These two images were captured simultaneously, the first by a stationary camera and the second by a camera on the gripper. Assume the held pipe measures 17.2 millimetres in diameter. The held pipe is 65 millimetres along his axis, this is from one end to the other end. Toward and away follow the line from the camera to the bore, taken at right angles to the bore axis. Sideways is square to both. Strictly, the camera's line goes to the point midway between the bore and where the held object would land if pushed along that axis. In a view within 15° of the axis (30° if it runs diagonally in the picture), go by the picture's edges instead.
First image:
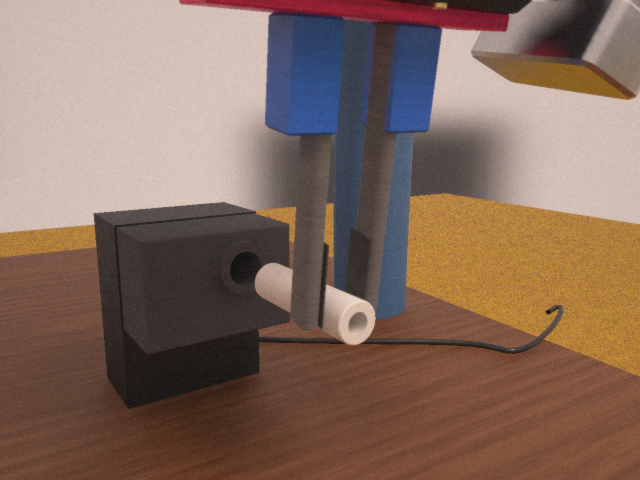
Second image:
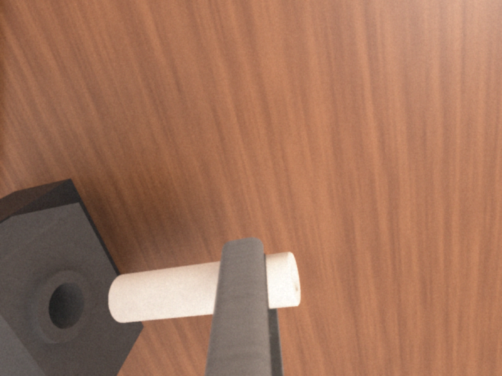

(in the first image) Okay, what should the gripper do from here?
It's lined up and straight, so push it straight in.
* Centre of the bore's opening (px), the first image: (245, 268)
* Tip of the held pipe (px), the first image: (271, 281)
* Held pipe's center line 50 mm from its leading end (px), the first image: (333, 311)
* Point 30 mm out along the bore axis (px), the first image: (275, 282)
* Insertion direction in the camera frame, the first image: [-0.56, -0.18, 0.81]
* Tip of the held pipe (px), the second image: (124, 297)
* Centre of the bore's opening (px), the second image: (67, 305)
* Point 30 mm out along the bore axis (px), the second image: (133, 297)
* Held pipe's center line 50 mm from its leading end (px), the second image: (250, 283)
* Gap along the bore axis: 26.0 mm
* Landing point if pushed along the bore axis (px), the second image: (67, 304)
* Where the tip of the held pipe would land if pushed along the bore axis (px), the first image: (246, 268)
